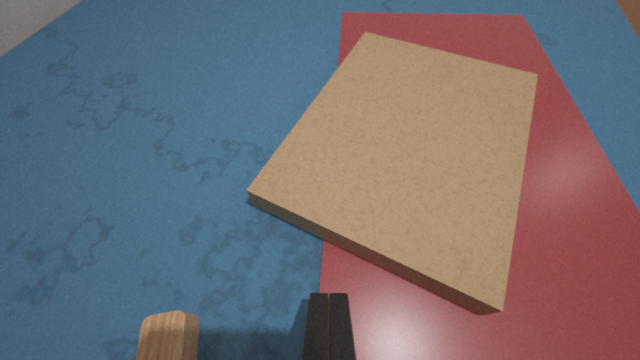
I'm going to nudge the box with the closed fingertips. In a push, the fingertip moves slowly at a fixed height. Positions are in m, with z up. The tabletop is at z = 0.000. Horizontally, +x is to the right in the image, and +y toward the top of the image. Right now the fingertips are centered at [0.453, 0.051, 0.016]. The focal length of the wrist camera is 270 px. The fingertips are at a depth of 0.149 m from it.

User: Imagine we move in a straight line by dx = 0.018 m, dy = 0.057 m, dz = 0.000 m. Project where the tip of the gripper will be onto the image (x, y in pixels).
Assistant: [354, 212]

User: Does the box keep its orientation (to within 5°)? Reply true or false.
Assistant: true

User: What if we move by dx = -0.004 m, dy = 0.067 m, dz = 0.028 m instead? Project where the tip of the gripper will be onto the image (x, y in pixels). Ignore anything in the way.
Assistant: [320, 178]
